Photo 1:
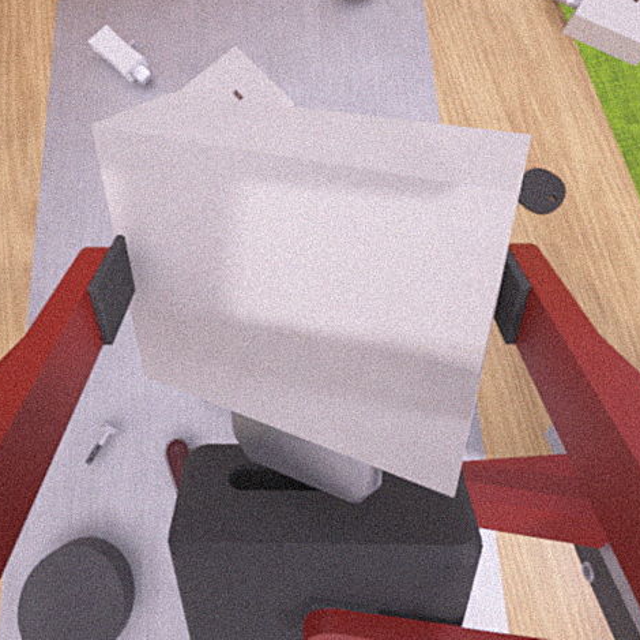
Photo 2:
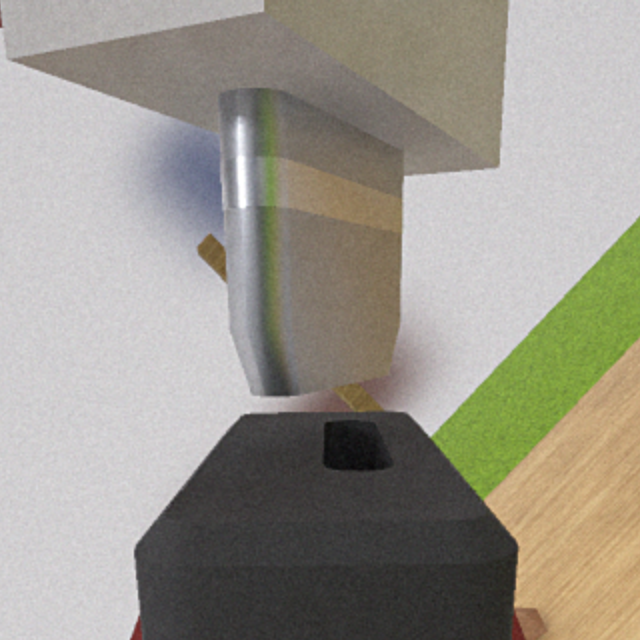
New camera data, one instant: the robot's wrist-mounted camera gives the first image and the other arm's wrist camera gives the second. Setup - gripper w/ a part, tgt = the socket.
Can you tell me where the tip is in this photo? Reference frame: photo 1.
(303, 470)

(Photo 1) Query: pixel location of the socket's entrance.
(303, 477)

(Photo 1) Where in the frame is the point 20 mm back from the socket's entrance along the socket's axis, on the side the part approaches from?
(302, 411)

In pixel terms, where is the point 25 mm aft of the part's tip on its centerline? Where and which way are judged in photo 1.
(302, 380)

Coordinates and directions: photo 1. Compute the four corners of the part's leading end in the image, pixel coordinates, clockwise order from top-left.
(254, 439), (367, 485), (359, 506), (243, 456)

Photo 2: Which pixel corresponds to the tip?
(327, 383)

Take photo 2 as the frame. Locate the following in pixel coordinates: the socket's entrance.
(353, 441)

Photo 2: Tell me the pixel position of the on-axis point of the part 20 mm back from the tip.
(325, 161)

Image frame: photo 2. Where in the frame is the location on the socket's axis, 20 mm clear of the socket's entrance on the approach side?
(353, 230)

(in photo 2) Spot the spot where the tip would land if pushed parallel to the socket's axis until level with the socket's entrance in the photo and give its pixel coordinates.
(328, 441)

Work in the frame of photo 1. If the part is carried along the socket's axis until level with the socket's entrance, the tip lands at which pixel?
(303, 488)

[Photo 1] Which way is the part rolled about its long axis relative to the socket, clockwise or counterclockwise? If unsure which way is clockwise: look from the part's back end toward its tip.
Clockwise

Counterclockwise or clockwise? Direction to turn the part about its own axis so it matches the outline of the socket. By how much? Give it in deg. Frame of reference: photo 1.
Counterclockwise, 25°

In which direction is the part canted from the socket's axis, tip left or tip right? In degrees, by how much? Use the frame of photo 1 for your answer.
0°

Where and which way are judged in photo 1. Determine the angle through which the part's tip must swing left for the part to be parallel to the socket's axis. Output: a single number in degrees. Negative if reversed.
0

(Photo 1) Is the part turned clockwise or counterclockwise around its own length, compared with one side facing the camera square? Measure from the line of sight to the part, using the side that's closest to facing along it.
Clockwise

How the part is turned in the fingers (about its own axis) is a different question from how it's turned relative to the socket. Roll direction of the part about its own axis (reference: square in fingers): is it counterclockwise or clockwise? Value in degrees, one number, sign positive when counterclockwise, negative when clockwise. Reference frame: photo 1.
-25

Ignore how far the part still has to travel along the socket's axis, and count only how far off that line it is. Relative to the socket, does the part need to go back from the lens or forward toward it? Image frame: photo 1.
Back from the lens, 2.6 mm.

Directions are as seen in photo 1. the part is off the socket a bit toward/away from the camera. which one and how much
toward, 2.6 mm
